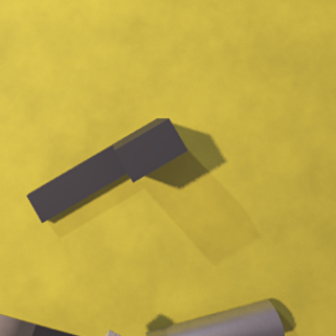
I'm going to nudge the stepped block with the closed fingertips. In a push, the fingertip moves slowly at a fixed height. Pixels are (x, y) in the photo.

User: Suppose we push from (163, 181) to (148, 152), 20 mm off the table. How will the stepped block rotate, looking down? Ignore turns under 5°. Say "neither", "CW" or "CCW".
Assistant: CCW
